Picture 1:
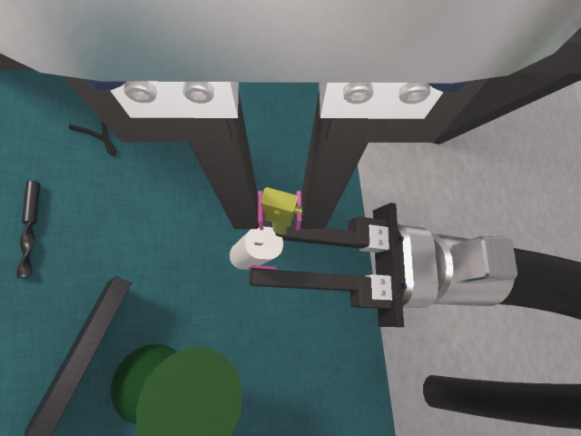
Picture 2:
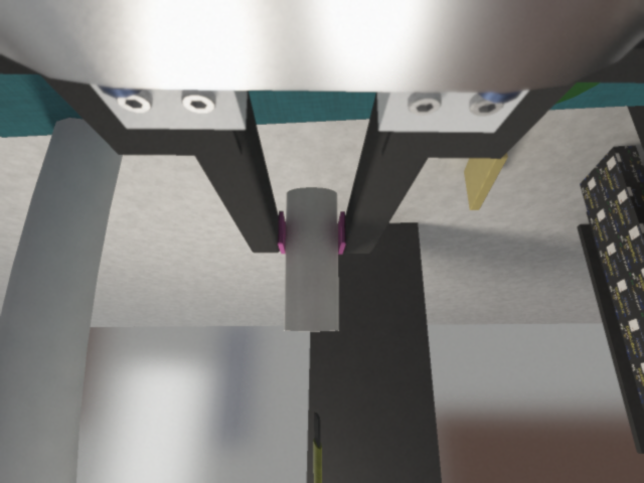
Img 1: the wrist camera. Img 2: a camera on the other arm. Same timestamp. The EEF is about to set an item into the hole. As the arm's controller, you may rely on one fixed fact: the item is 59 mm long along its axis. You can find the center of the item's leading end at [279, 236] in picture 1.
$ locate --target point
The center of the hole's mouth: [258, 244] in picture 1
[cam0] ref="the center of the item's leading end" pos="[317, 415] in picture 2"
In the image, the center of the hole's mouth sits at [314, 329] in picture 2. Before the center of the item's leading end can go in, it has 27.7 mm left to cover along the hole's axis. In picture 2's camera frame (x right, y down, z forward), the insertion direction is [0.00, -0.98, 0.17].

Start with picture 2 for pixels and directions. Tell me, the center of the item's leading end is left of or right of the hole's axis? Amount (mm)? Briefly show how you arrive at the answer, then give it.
Tip at [317, 415], hole at [314, 329]
Gap along the axis ≈ 27.7 mm
Pushed straight in, it lands at [317, 330]
Its miss has a component of 2.6 px right
Scale that way ≈ 2.88 px/mm
Offset = 2.6 / 2.88 = 0.9 mm
So: 0.9 mm right
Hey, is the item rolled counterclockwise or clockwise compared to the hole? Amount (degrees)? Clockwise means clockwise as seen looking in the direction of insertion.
16° clockwise
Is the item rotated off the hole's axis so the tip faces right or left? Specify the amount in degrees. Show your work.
Tip at [317, 415]
20 mm back along its center line: [317, 471]
If it were straight, that would be at [317, 481]
The difference has a component of 0.3 px right
At about 3.03 px/mm, that's 0.3 / 3.03 = 0.1 mm
Its rear end leans asin(0.1 / 20) = 0° that way
So: 0°
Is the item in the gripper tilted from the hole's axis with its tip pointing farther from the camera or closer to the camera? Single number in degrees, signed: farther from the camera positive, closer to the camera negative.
-18
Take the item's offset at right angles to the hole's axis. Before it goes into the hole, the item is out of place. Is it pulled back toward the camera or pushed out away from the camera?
Pulled back
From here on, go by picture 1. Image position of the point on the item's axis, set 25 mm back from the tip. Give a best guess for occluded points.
[279, 223]
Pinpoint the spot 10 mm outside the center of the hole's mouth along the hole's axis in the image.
[263, 240]
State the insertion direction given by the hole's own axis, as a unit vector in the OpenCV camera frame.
[-0.33, 0.25, 0.91]
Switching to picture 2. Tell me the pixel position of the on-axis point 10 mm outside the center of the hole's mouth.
[314, 359]
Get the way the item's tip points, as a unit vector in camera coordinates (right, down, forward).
[0.00, -0.99, -0.13]
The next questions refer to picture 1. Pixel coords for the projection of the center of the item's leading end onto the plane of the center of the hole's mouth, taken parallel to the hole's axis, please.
[264, 246]
